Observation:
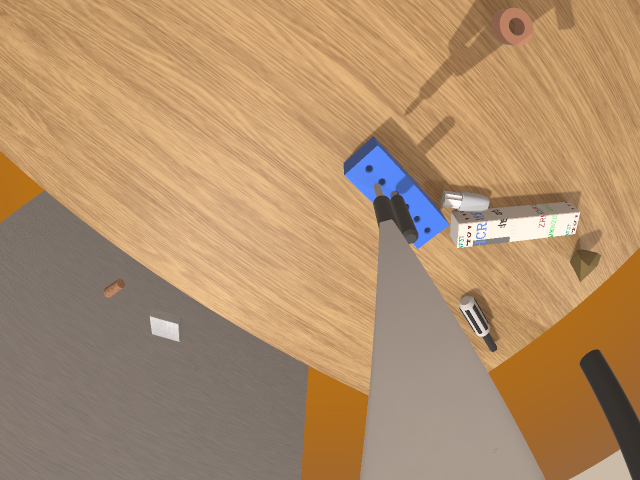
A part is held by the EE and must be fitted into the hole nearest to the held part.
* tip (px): (375, 182)
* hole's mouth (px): (369, 168)
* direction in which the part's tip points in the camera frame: [0.03, -0.51, 0.86]
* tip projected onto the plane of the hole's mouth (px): (371, 167)
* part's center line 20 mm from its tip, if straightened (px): (379, 195)

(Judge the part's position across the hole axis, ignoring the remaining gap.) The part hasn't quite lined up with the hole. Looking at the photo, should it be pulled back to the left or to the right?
It should be pulled back to the left.

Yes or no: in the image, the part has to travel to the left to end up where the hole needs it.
Yes

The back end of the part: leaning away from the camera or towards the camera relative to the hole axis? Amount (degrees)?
0°
